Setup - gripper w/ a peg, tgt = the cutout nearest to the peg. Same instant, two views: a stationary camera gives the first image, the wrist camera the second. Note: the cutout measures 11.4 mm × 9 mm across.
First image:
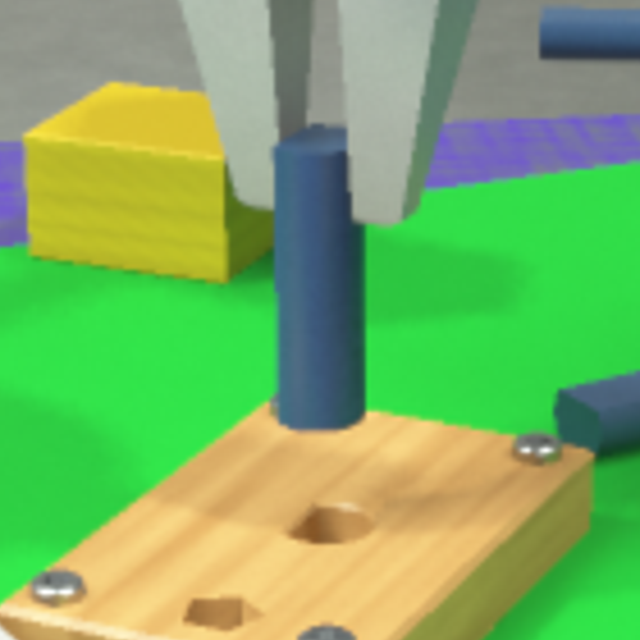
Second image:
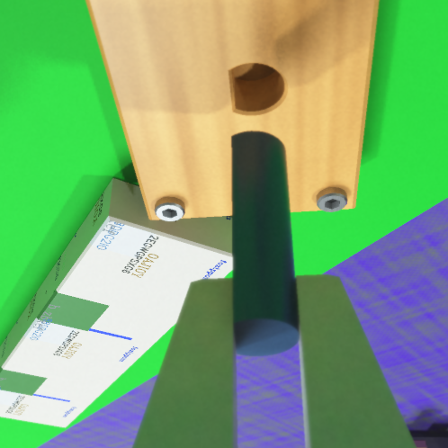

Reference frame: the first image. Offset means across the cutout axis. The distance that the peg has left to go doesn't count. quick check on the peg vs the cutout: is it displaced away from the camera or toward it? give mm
toward the camera, 0.6 mm
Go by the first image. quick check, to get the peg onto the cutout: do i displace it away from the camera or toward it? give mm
away from the camera, 0.6 mm
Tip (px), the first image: x=319, y=415
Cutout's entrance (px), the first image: x=326, y=522
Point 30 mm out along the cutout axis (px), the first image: x=326, y=283
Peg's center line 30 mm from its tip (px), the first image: x=316, y=165
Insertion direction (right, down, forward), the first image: [0.01, 0.86, 0.51]
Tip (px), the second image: x=252, y=154
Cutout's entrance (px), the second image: x=252, y=90
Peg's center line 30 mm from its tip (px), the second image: x=257, y=318
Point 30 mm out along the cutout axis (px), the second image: x=259, y=229
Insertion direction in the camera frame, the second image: [-0.01, -0.80, 0.60]
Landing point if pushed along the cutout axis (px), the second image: x=249, y=94
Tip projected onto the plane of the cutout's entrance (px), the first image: x=319, y=525
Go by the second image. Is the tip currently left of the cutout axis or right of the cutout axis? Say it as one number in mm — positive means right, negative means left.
-0.5
